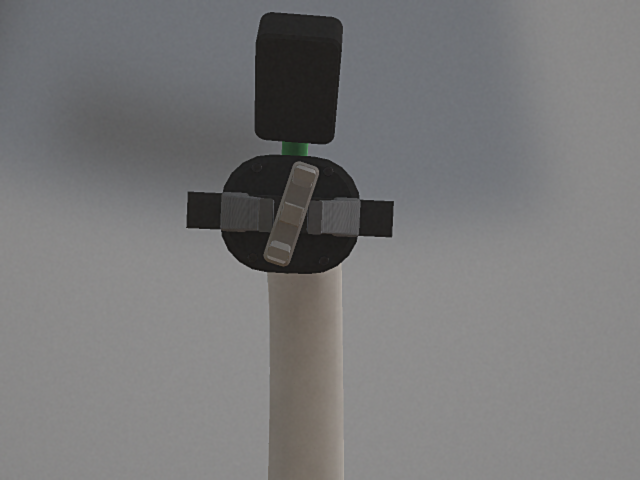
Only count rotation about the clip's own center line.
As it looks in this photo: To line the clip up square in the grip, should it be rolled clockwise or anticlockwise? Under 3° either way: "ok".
anticlockwise
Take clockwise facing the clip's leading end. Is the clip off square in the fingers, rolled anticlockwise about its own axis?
no
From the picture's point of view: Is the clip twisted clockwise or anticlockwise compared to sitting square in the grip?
clockwise
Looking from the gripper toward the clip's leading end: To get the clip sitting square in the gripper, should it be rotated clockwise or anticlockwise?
clockwise
